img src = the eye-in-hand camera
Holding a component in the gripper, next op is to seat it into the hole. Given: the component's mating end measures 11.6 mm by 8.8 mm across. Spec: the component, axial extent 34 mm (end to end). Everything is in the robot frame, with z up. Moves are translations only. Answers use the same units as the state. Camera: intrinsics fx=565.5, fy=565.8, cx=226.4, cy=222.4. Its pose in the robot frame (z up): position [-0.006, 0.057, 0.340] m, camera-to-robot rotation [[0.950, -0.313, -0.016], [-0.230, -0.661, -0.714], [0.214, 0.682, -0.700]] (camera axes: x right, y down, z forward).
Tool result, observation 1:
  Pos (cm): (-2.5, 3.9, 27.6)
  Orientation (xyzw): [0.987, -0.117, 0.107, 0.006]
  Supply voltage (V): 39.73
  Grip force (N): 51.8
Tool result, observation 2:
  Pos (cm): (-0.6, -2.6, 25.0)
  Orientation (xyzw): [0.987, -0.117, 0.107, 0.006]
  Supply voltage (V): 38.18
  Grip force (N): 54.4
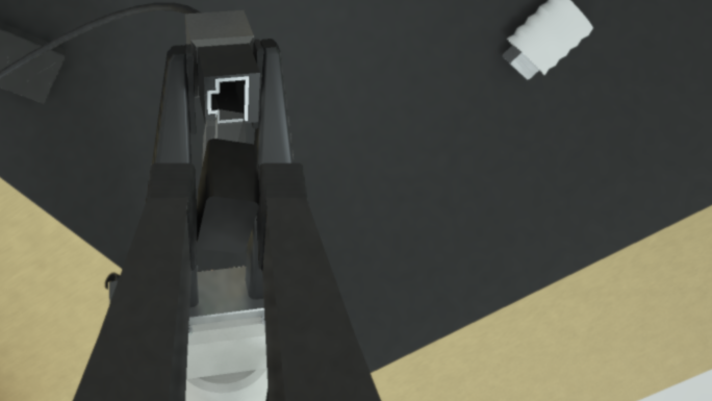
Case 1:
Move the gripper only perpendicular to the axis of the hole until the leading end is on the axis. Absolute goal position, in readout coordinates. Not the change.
(-0.3, -2.7, 25.0)
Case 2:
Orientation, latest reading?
[0.987, -0.117, 0.107, 0.006]
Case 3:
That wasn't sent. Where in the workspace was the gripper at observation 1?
(-2.5, 3.9, 27.6)
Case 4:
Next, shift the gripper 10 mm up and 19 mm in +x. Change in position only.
(1.9, 0.0, 1.0)
